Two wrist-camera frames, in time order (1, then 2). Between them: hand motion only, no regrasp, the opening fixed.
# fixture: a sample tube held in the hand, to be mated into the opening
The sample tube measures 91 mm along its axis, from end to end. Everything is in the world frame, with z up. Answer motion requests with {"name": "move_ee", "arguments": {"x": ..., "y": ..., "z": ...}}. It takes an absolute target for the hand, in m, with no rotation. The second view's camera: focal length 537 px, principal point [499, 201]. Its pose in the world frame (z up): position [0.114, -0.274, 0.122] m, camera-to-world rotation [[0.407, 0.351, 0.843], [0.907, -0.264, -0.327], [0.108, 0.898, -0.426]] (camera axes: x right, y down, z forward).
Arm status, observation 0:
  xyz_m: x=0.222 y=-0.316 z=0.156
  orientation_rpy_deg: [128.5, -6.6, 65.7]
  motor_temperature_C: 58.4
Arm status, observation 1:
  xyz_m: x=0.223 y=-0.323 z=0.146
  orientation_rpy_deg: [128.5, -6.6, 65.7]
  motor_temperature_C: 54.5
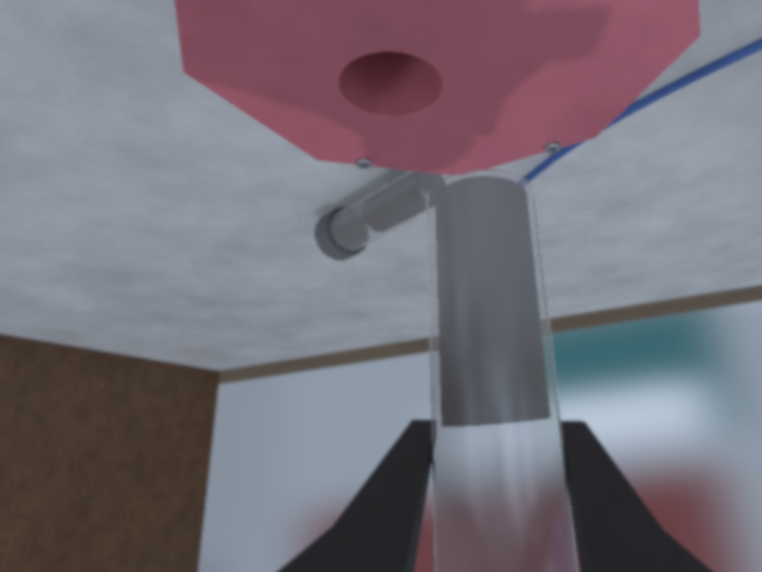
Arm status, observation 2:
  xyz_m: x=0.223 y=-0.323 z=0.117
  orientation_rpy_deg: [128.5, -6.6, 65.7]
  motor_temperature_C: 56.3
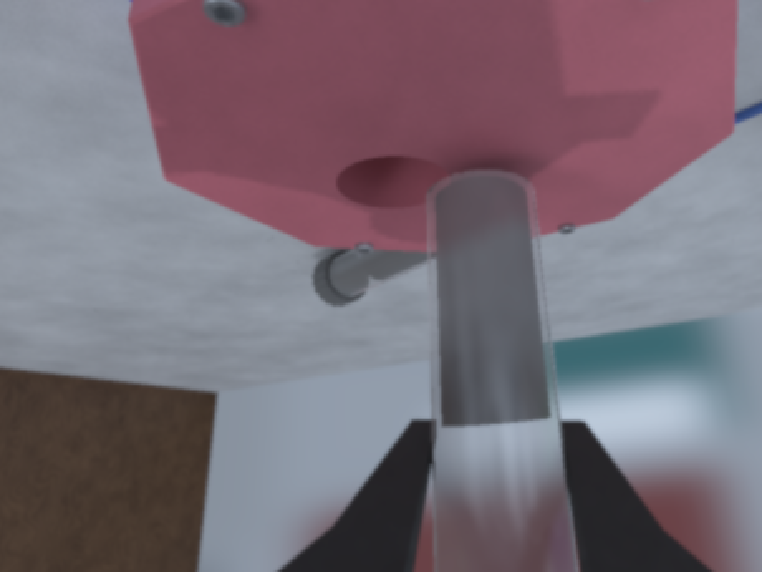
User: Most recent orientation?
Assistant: [128.5, -6.6, 65.7]
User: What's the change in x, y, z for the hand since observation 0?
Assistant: x=0.001 y=-0.007 z=-0.039
